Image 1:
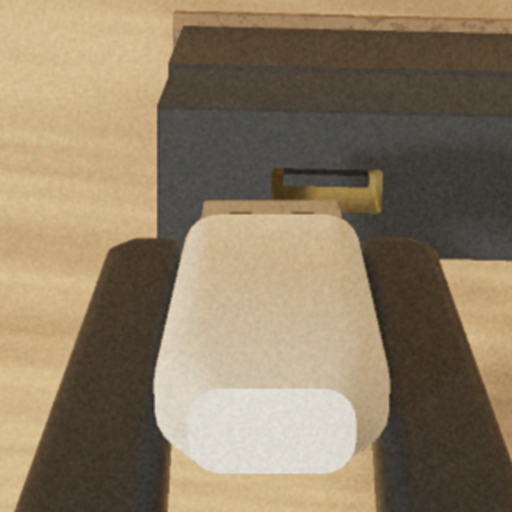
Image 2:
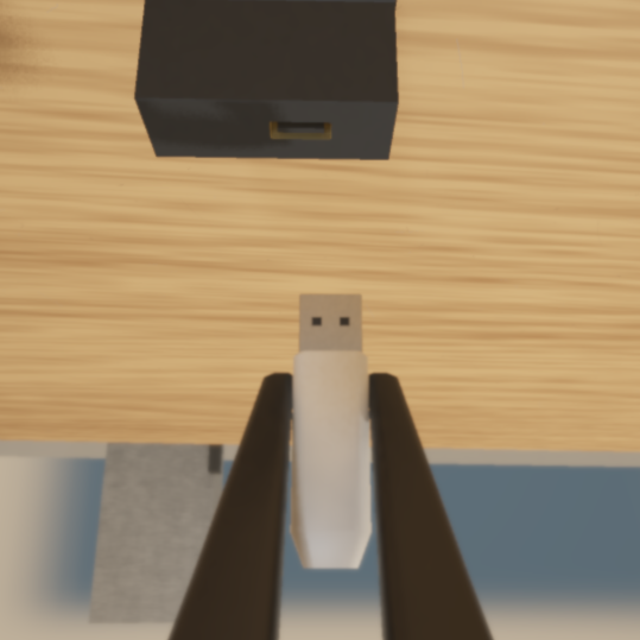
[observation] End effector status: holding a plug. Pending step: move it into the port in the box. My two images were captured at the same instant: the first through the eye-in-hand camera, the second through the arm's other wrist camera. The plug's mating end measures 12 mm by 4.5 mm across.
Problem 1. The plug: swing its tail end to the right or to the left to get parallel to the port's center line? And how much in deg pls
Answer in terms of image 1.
0 degrees
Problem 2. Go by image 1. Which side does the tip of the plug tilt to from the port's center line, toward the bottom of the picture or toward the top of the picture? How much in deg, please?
Down, 2 degrees
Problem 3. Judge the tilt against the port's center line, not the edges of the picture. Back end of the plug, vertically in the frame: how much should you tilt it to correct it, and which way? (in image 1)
2°, down
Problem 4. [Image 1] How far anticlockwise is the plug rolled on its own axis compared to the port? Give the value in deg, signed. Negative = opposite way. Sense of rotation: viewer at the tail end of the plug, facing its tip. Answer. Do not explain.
1
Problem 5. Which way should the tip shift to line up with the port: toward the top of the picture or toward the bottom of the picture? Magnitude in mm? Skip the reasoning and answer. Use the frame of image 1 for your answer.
Down, 5 mm
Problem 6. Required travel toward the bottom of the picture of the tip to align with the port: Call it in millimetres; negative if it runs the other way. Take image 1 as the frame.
5
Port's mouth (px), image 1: (326, 190)
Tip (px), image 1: (272, 224)
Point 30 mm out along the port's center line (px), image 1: (337, 269)
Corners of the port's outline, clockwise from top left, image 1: (271, 167), (383, 170), (381, 213), (270, 210)
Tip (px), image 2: (330, 298)
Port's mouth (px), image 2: (300, 130)
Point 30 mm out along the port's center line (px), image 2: (298, 263)
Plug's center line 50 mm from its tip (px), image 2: (330, 563)
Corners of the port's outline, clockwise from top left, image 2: (269, 121), (331, 122), (331, 139), (270, 138)
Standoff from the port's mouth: 34 mm
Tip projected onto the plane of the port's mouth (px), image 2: (330, 149)
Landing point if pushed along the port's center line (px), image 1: (272, 142)
